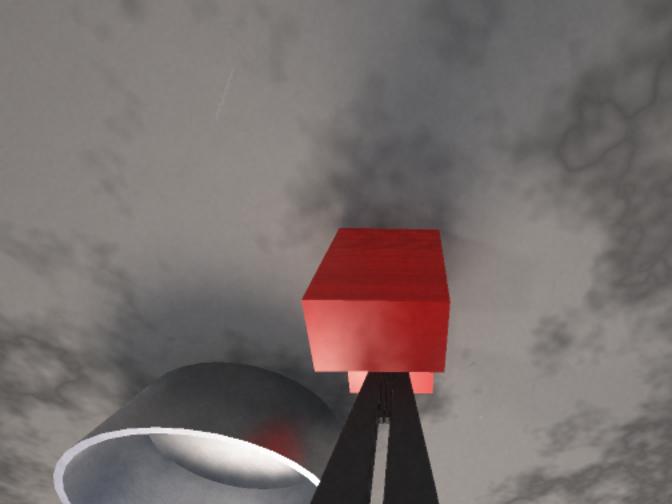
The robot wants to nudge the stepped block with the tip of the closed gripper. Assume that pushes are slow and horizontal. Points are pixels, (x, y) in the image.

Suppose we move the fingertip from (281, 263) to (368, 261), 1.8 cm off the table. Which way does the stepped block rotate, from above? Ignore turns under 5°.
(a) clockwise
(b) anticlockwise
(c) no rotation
a
